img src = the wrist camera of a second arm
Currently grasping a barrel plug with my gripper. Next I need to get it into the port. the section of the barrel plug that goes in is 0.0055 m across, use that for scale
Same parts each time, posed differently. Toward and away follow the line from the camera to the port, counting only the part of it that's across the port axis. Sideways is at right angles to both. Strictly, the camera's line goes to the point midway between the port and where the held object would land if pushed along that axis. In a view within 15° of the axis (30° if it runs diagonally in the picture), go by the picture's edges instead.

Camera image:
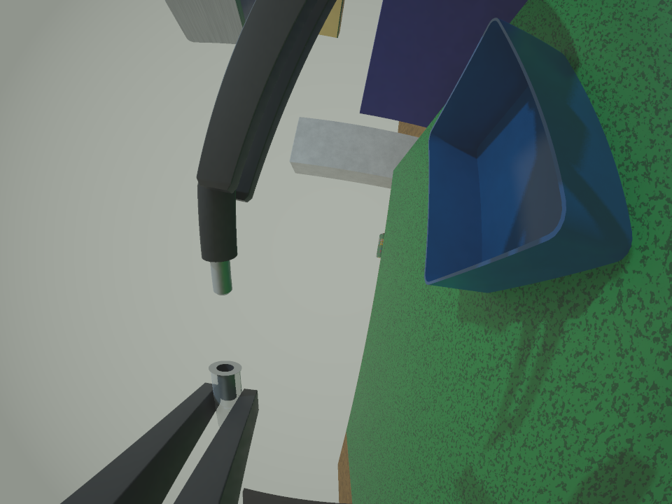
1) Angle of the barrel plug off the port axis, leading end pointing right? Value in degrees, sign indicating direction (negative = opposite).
6
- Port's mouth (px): [225, 367]

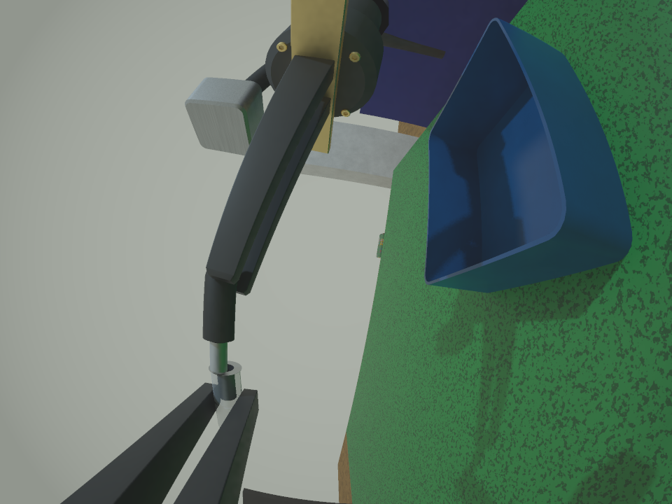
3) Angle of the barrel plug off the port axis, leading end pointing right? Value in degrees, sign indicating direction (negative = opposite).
-4
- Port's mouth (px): [225, 367]

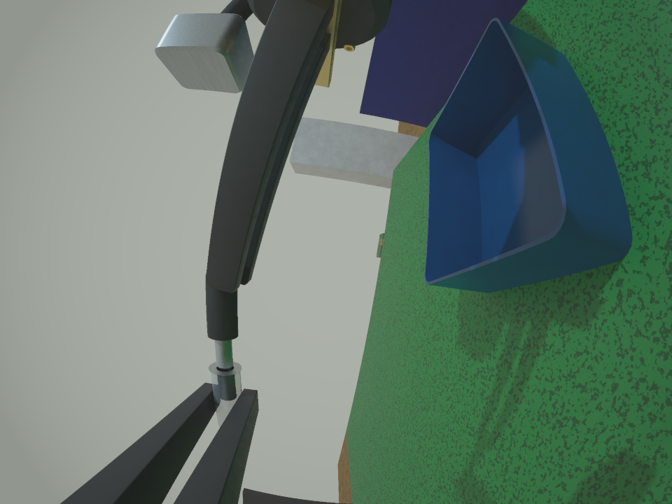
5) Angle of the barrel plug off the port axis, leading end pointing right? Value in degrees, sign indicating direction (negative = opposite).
0
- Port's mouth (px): [225, 367]

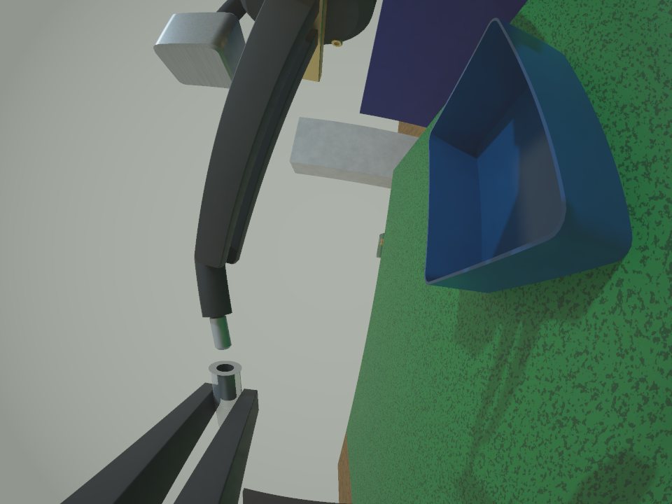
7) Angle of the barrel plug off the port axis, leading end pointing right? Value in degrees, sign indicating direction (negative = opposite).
8
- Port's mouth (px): [225, 367]

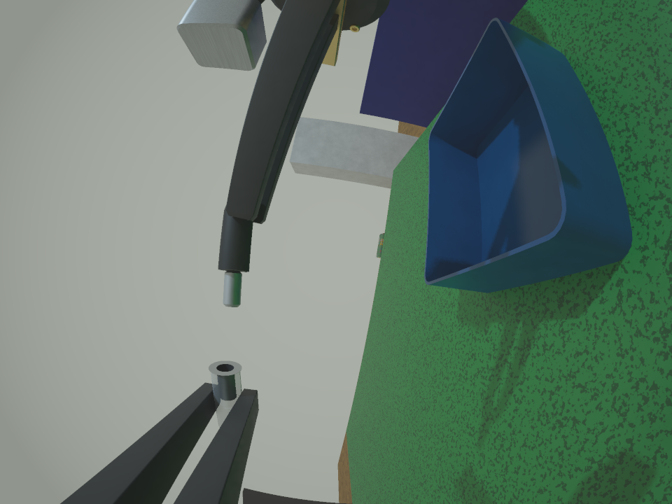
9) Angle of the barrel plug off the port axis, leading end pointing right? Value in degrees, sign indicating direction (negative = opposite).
-3
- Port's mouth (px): [225, 367]
